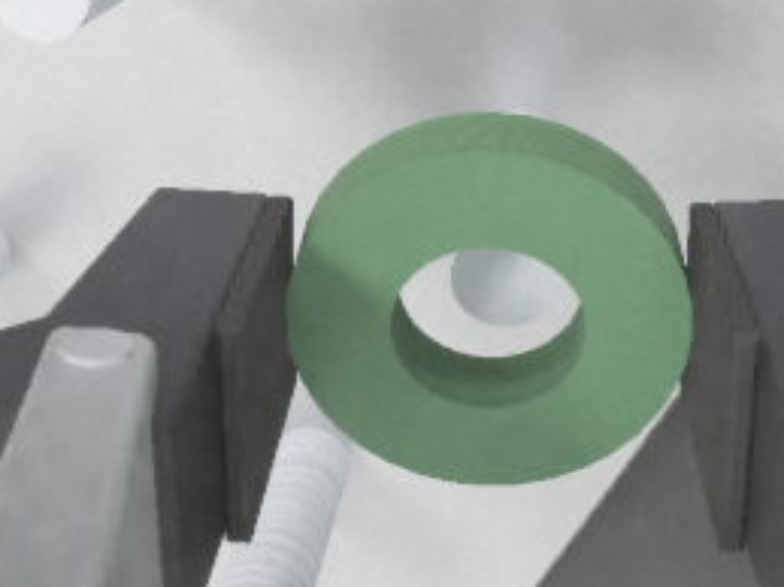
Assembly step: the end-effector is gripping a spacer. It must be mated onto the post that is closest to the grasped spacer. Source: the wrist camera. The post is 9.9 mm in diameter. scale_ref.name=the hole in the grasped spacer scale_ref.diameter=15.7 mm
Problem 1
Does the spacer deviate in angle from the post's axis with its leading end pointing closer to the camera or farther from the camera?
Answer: closer

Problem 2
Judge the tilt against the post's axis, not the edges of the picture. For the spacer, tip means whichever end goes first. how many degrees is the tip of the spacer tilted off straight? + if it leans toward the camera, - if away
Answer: +11°

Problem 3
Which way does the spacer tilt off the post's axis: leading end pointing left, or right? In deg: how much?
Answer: left, 2°

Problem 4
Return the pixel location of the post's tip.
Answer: (504, 278)

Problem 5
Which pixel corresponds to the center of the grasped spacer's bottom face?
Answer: (490, 281)

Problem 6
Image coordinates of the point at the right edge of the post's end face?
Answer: (558, 283)

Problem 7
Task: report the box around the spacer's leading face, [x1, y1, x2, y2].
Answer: [299, 111, 683, 432]

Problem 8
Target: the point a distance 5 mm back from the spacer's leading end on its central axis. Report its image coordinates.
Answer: (488, 313)

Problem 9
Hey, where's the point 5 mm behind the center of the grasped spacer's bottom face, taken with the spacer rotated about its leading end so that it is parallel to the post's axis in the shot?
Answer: (487, 302)

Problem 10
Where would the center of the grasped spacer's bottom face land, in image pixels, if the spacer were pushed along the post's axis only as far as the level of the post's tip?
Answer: (495, 245)
